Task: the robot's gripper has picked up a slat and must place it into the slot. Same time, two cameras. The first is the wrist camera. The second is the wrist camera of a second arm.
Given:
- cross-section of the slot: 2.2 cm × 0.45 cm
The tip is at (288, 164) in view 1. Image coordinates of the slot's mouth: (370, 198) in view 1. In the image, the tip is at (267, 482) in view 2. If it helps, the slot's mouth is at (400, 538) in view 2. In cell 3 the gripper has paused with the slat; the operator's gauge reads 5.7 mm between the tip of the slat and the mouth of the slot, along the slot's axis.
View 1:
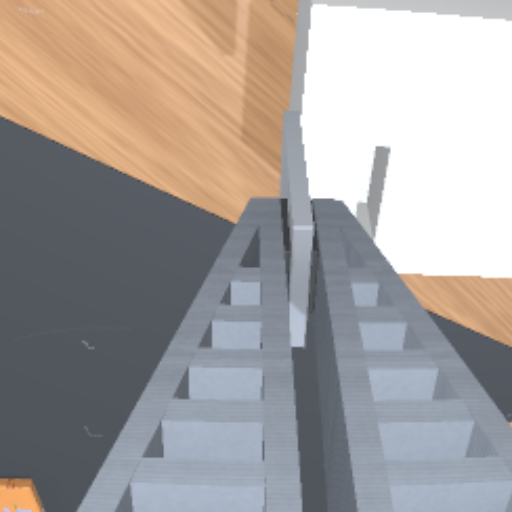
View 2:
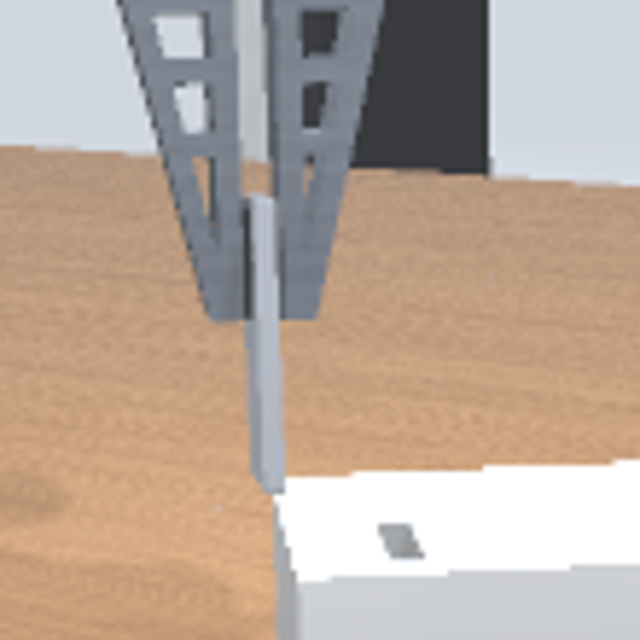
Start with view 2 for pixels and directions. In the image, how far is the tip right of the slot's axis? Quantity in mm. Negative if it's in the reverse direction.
-16.8
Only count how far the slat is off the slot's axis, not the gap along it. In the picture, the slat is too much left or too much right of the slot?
Too much left
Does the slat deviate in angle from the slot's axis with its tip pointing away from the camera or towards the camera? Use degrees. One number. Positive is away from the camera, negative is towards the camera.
-5
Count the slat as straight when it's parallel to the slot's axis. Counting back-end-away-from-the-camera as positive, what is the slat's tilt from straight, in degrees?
5 degrees
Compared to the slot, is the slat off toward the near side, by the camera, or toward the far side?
Toward the far side, 9.0 mm.
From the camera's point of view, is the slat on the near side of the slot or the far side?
The far side.
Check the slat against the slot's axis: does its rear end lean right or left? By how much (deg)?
0°
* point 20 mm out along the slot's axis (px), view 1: (382, 267)
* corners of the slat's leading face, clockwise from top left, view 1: (283, 110), (299, 110), (294, 214), (278, 214)
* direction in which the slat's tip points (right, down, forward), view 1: [0.01, -0.49, 0.87]
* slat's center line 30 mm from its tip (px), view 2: (258, 247)
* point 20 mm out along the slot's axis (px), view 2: (397, 382)
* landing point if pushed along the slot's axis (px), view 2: (269, 525)
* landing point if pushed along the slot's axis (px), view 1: (288, 146)
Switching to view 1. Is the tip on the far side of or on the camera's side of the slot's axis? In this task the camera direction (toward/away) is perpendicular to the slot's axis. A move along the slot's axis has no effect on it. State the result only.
camera's side
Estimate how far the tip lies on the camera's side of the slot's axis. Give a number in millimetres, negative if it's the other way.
13.3
